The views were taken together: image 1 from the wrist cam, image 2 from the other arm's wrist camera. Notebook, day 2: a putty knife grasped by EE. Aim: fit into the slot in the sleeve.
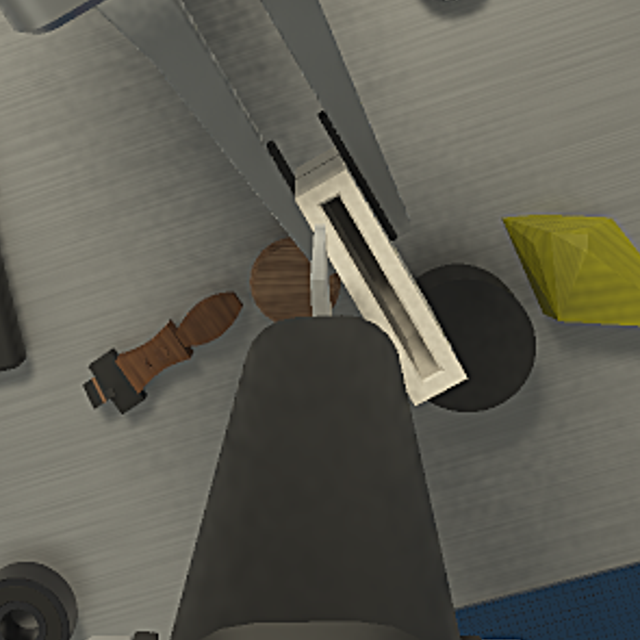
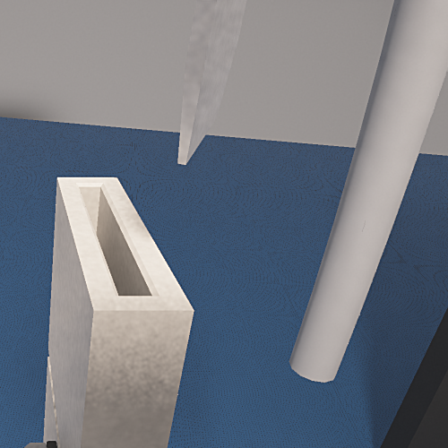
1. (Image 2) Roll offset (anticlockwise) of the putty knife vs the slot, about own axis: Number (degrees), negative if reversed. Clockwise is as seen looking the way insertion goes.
-26
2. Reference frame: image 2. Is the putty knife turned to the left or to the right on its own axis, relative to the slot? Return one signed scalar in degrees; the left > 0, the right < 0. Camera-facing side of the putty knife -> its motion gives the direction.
26
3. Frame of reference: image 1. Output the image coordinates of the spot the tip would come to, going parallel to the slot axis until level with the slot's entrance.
(325, 301)
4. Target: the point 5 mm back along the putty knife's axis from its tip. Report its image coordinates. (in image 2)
(210, 83)
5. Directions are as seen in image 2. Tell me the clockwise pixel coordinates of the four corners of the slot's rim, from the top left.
(78, 183), (100, 183), (153, 293), (119, 293)
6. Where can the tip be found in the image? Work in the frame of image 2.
(200, 137)
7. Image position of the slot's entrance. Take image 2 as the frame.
(108, 226)
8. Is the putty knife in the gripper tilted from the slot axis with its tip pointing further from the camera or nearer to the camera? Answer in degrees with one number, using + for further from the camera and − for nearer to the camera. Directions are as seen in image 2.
-1
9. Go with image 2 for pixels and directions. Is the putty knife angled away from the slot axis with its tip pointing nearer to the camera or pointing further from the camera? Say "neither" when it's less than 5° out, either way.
neither
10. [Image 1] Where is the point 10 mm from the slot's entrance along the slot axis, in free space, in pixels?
(385, 301)
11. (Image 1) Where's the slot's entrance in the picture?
(380, 288)
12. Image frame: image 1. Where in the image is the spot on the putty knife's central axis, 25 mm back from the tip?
(326, 362)
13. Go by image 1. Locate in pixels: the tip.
(326, 315)
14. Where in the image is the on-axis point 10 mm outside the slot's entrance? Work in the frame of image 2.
(117, 134)
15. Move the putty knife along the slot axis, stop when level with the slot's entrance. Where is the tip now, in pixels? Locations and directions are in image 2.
(183, 235)
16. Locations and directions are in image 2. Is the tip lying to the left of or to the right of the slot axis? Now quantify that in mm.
7.8 mm right
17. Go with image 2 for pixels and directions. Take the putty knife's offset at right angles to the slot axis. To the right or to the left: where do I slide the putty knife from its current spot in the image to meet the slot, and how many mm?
To the left, 7.8 mm
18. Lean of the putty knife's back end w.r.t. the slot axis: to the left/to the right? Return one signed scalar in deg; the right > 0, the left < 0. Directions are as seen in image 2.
1
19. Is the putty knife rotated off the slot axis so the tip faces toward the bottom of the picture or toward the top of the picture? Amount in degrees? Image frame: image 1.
1° up
